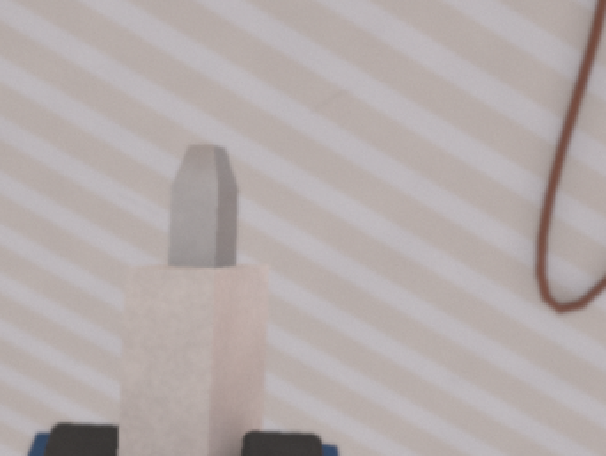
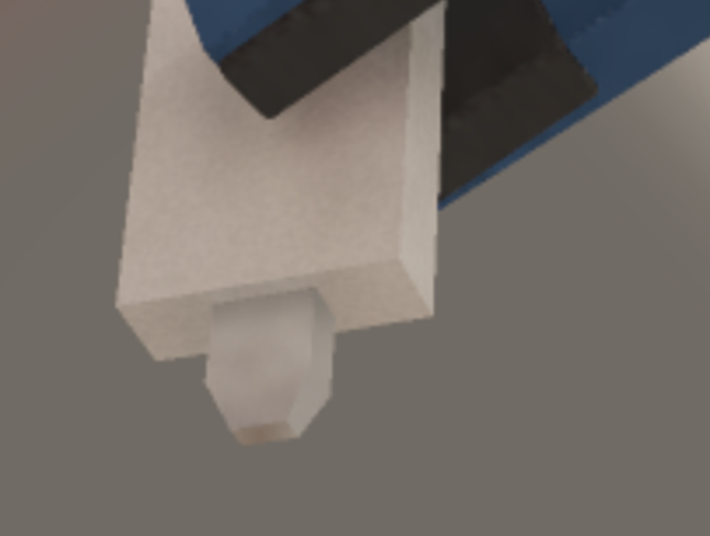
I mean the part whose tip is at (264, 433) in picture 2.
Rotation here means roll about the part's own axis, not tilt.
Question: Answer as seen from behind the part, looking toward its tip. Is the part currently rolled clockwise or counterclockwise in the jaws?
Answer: Counterclockwise
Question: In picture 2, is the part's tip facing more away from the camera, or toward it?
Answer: Toward
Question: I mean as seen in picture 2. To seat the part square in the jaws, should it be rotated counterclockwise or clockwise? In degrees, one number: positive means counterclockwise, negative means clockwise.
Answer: 12
